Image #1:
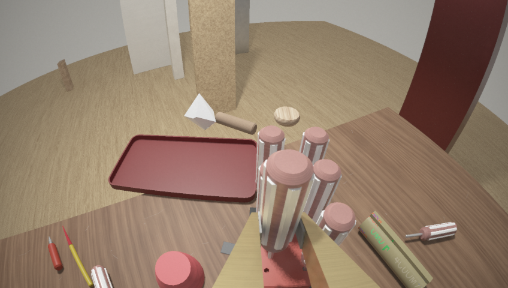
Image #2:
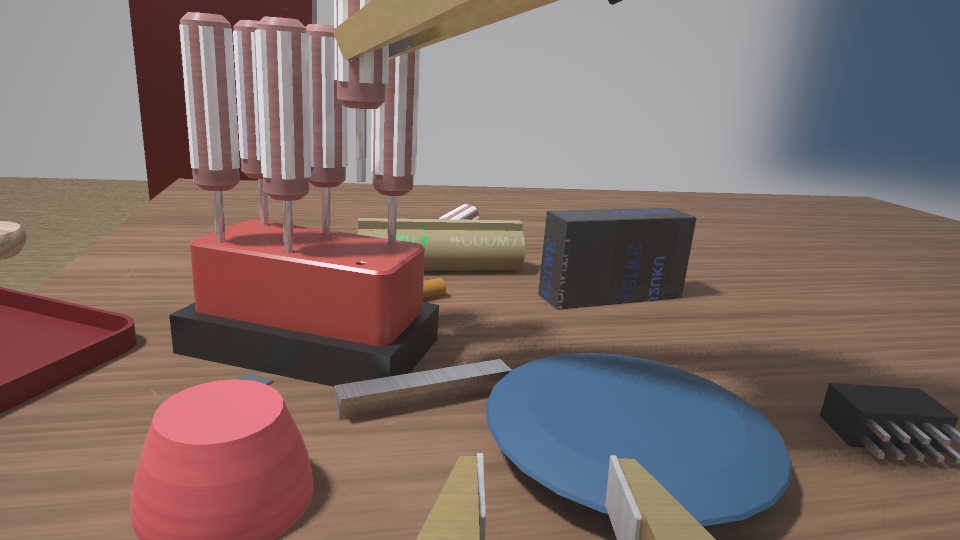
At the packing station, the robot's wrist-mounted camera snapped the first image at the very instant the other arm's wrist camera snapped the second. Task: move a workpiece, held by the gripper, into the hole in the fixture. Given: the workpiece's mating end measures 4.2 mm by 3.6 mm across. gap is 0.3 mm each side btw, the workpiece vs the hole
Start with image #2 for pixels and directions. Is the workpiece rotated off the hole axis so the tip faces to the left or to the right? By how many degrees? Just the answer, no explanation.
0°

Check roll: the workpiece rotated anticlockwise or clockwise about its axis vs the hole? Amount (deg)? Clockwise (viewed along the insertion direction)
Can't tell exactly from this view: somewhere between 21° clockwise and 25° anticlockwise. A closer look or another angle would help.
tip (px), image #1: (270, 256)
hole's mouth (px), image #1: (266, 270)
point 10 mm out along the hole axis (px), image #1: (267, 267)
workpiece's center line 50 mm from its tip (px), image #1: (277, 226)
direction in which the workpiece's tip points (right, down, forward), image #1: [-0.02, 0.75, 0.66]
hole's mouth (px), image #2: (360, 263)
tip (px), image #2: (361, 181)
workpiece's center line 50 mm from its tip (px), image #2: (361, 55)
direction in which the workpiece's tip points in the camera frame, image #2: [-0.07, 0.95, 0.32]
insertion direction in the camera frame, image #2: [-0.07, 0.95, 0.32]
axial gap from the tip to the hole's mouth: 36 mm
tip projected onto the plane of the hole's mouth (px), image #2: (360, 263)
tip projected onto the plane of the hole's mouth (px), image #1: (266, 270)
